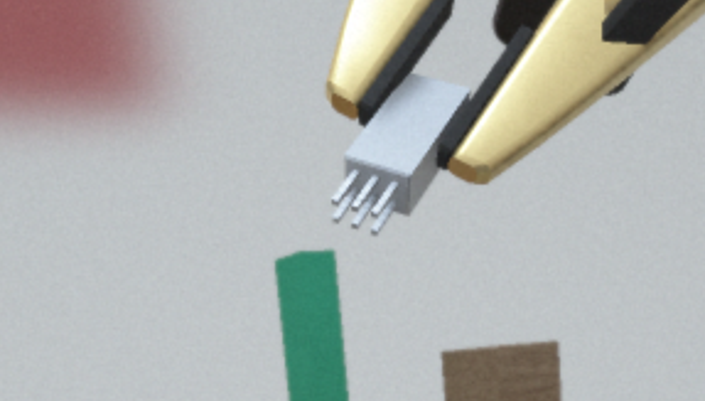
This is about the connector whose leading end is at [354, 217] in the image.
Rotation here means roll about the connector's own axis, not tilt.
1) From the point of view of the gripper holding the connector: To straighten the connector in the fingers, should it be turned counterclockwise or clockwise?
Counterclockwise
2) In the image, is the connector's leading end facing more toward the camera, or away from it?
Toward
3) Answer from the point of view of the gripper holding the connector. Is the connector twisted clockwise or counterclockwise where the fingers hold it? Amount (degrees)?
Clockwise, 11°
